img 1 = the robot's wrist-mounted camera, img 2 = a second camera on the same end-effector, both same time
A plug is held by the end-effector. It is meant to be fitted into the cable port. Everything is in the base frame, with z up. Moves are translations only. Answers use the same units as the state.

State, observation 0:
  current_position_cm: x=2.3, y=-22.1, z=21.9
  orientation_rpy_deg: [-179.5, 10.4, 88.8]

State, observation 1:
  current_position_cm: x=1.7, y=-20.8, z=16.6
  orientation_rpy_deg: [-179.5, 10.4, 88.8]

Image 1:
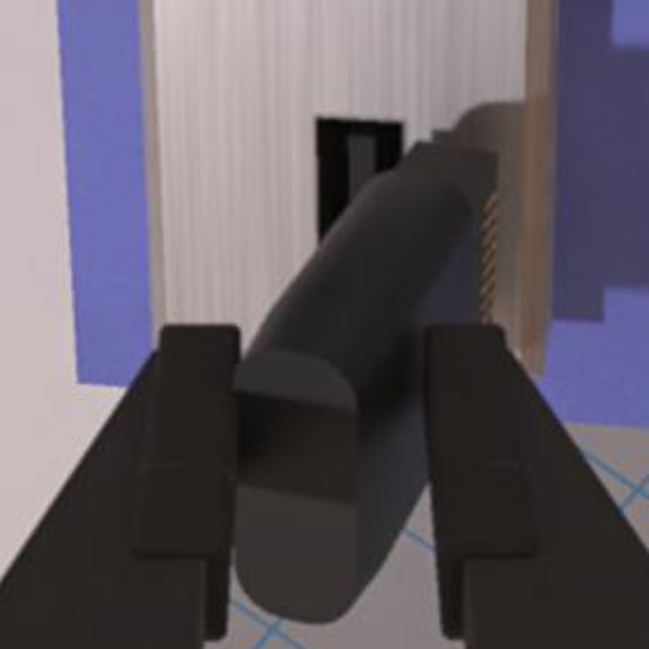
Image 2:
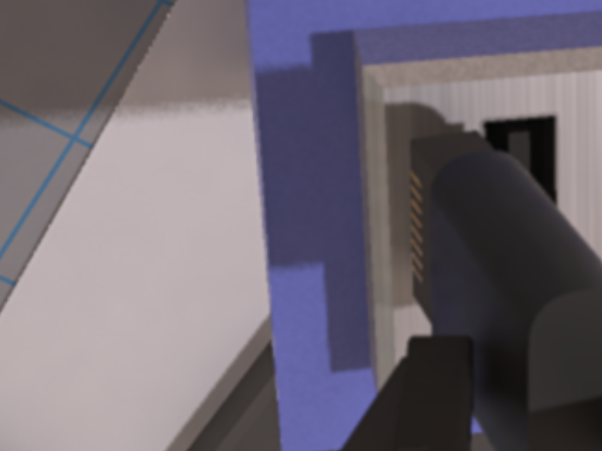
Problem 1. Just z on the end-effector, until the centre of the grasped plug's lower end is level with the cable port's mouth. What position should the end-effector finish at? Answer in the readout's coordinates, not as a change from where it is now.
x=1.7, y=-20.8, z=16.3
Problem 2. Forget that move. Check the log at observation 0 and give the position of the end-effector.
x=2.3, y=-22.1, z=21.9
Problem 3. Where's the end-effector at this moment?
x=1.7, y=-20.8, z=16.6
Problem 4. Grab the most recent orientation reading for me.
[-179.5, 10.4, 88.8]
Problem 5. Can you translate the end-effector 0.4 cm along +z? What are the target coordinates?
x=1.7, y=-20.8, z=17.0
